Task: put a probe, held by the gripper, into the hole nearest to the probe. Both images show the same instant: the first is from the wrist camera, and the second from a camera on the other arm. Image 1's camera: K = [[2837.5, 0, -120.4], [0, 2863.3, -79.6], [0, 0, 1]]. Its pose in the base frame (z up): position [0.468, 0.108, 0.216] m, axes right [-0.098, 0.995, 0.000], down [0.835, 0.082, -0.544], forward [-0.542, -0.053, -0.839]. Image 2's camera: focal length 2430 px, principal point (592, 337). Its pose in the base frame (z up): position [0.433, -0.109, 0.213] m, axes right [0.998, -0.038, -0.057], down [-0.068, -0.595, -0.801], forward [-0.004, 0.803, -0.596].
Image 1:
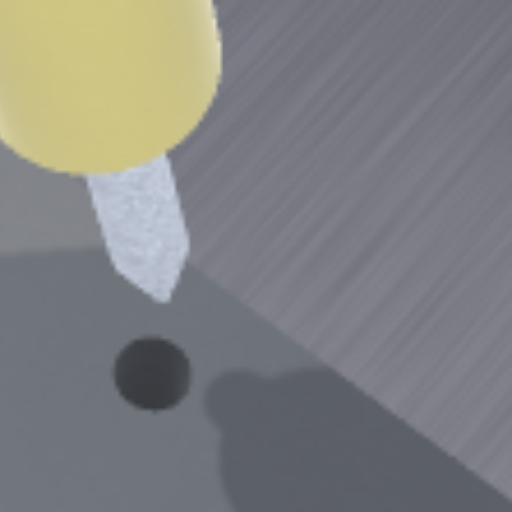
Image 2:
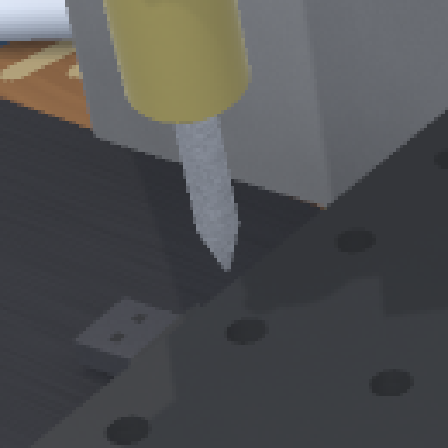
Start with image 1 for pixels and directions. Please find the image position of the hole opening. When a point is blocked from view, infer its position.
(152, 373)

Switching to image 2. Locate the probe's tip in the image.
(226, 268)

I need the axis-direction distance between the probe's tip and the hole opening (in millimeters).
9.0 mm

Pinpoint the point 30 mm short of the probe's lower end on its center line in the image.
(185, 71)

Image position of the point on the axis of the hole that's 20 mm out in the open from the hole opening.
(221, 185)

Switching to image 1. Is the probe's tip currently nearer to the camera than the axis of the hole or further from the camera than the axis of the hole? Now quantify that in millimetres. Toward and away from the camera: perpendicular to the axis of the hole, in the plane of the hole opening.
Further, 1.0 mm

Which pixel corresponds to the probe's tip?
(163, 298)

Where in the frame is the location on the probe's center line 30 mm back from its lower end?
(94, 52)

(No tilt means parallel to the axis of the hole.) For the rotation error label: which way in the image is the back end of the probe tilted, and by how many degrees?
Left, 11°

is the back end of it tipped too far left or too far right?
left

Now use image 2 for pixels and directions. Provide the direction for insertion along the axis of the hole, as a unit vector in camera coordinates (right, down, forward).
[0.06, 0.80, 0.60]

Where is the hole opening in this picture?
(247, 330)

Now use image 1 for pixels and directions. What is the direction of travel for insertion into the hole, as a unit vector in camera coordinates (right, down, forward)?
[0.00, 0.54, 0.84]

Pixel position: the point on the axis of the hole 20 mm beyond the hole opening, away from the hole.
(180, 230)

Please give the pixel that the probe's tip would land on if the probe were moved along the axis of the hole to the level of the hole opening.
(151, 359)

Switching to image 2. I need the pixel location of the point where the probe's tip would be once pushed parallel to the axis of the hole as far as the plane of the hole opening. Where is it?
(238, 332)

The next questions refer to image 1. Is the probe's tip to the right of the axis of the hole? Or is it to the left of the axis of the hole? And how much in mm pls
Left, 0.3 mm

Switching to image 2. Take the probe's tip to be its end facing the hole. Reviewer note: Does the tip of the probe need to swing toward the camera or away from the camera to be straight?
The tip needs to swing 12° toward the camera.

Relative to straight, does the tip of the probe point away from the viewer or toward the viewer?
away
